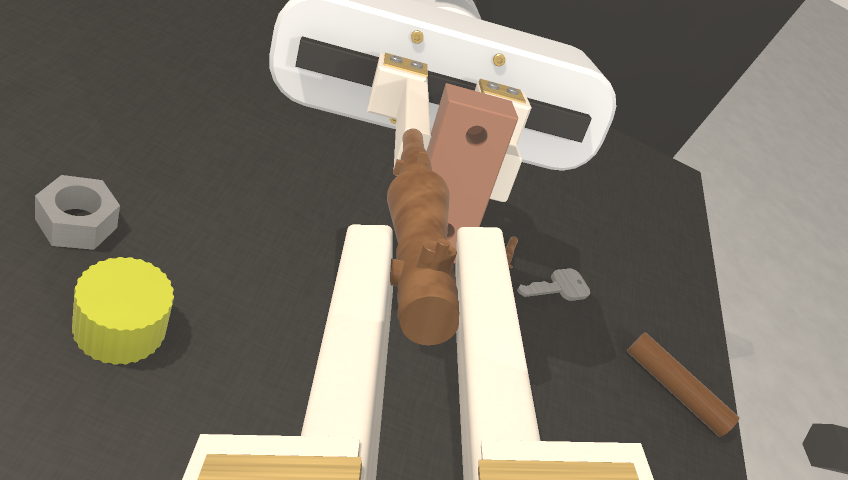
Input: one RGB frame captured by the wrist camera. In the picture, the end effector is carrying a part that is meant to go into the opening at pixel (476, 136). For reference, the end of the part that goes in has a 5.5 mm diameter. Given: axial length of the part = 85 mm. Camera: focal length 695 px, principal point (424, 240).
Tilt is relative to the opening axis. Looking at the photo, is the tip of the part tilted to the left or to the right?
To the left.
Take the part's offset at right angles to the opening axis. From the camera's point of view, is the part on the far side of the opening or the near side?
The near side
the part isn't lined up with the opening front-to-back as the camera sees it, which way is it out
forward, toward the camera
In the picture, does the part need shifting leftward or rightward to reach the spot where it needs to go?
It needs shifting rightward.
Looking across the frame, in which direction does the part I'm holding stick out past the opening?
To the left.
